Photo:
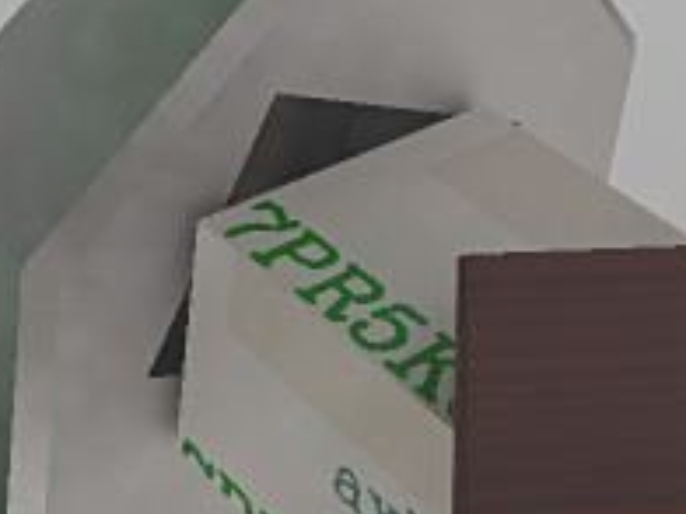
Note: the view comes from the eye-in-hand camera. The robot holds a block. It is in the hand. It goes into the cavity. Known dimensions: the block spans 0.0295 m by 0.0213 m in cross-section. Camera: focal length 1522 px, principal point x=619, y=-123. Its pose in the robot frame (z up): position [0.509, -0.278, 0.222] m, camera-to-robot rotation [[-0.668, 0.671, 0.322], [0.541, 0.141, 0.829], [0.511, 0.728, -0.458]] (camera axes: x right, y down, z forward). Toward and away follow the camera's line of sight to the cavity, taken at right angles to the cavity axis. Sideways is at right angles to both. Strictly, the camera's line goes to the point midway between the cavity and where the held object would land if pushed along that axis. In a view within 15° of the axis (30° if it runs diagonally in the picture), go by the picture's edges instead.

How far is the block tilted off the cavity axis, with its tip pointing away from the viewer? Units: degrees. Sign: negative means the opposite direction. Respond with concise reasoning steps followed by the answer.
If it were straight, the block would be seen about 55° from end-on
It's seen about 55° from end-on
Its tail end leans 55 - 55 = 0°
=> 0
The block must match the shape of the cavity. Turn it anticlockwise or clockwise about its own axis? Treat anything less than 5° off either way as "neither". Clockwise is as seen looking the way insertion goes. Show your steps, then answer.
Across its tip, its midline runs from x=188, y=331 to x=458, y=205
Matched to the cavity, that would run from x=207, y=264 to x=440, y=261
So it's rolled about 23° anticlockwise
=> Clockwise
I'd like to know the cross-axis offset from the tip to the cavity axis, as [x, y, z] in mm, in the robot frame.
[-2.0, 1.1, -1.0]
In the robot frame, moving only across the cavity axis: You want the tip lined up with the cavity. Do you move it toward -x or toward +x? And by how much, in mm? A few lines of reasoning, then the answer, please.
Move toward the bottom of the picture ≈ -2.5 mm, along [0.80, -0.45, 0.39]
Move away from the viewer ≈ -0.1 mm, along [0.41, 0.89, 0.19]
x: -2.5 × 0.8 + -0.1 × 0.41 = -2.0 mm
=> -x, 2.0 mm
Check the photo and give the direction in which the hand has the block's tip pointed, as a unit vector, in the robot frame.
[0.43, 0.00, -0.90]
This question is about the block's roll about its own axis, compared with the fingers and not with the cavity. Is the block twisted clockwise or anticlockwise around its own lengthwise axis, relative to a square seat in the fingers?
Clockwise
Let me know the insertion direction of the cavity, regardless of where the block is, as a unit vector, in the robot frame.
[0.43, 0.00, -0.90]
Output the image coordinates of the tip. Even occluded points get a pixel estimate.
x=335, y=263
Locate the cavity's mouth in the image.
x=352, y=237
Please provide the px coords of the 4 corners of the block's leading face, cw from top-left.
x=199, y=220, x=475, y=108, x=443, y=297, x=178, y=436
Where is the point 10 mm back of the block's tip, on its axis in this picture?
x=416, y=327
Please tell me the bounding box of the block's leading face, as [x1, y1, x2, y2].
[178, 108, 475, 436]
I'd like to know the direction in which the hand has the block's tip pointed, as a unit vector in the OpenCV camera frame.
[-0.75, -0.37, 0.55]
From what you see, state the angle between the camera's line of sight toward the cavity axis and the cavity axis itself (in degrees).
55°
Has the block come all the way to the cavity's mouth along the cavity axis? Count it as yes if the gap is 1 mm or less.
Yes
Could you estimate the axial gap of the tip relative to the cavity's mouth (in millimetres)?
0.2 mm
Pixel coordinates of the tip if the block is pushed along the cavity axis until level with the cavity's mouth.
x=334, y=262
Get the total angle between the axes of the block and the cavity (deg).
0°
